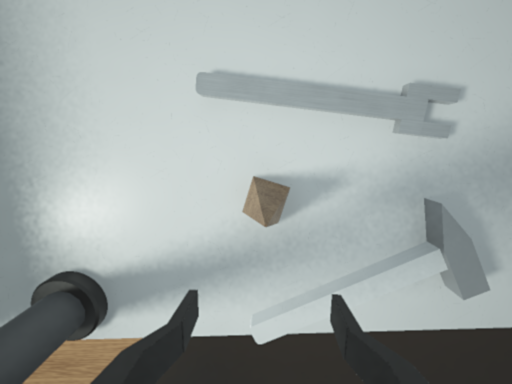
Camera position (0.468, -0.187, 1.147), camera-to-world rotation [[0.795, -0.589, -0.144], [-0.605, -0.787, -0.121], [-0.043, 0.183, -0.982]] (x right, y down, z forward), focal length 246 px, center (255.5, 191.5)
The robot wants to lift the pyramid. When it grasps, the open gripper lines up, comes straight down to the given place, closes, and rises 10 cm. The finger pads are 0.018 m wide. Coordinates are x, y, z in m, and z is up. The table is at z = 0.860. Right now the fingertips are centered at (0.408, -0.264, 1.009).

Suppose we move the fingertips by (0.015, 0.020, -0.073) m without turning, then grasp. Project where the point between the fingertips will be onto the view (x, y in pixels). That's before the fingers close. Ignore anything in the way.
(264, 228)

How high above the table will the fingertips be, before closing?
0.076 m

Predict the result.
It's held firmly, and lifts cleanly.
